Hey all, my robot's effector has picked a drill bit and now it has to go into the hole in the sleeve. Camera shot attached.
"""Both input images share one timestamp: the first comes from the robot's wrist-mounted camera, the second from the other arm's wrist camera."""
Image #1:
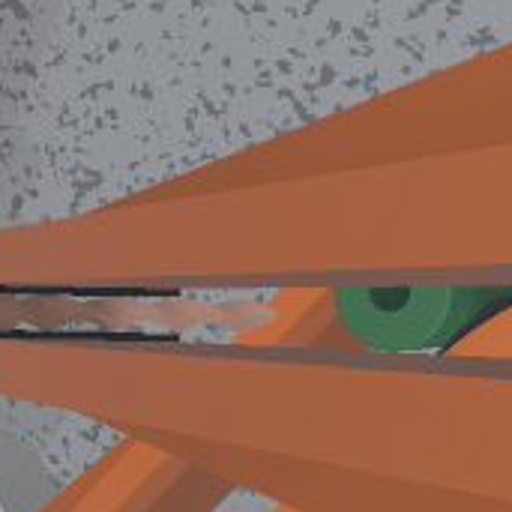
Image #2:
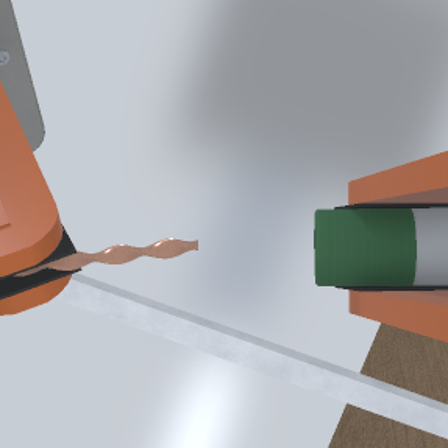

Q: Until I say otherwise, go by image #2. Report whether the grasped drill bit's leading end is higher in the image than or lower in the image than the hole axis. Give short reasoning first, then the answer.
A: Leading end at [198, 245], hole at [315, 247]
Gap along the axis ≈ 20.4 mm
Pushed straight in, it lands at [315, 244]
Its miss has a component of 3.6 px toward the top of the picture
Scale that way ≈ 5.75 px/mm
Offset = 3.6 / 5.75 = 0.6 mm
Final answer: Higher
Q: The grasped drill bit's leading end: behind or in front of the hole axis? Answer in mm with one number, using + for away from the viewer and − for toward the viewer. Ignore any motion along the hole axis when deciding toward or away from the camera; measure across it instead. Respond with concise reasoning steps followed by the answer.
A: Image #2: leading end at [198, 245], hole at [315, 247]
Image #1: leading end at [264, 317], hole at [388, 289]
Let g be the gap along the axis, d the offset away from image #2's camera, and s the offset downward in image #2
s ≈ -0.6 mm
In image #2 it looks 20.3 mm out along the axis: 1.0 g + 0.04 d = 20.3
In image #1 it looks 11.8 mm out along the axis: 0.51 g - 0.71 d + 0.49 s = 11.8
Solving: g = 20.4 mm, d = -2.4 mm
Final answer: -2.4
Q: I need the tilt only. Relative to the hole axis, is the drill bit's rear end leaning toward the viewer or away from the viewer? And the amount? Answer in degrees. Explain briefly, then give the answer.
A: Leading end at [198, 245]
20 mm back along its center line: [84, 258]
If it were straight, that would be at [84, 245]
The difference has a component of 1.2 px toward the viewer
At about 1.25 px/mm, that's 1.2 / 1.25 = 1.0 mm
Its rear end leans asin(1.0 / 20) = 3° that way, so its leading end points away from the viewer
Final answer: Toward, 3 degrees
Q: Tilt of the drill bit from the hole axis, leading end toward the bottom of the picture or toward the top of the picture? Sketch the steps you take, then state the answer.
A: Leading end at [198, 245]
20 mm back along its center line: [84, 258]
If it were straight, that would be at [84, 245]
The difference has a component of 12.9 px toward the bottom of the picture
At about 5.69 px/mm, that's 12.9 / 5.69 = 2.3 mm
Its rear end leans asin(2.3 / 20) = 7° that way, so its leading end points toward the top of the picture
Final answer: Up
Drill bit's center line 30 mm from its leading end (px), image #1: [42, 312]
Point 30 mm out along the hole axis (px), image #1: [218, 301]
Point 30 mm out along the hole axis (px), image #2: [145, 248]
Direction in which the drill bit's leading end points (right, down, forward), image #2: [0.99, -0.12, -0.04]
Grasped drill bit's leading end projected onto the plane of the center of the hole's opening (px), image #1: [376, 307]
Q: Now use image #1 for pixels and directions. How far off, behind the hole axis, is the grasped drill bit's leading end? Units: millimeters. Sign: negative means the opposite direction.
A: 1.7
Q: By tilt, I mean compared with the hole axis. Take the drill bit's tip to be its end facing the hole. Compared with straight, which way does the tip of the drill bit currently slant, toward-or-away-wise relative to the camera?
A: Toward the camera
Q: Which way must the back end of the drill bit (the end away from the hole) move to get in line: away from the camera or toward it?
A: Toward it
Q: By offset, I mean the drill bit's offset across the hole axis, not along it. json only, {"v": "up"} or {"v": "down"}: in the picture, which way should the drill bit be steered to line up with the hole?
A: {"v": "up"}
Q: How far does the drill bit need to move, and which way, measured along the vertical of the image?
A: 1.9 mm toward the top
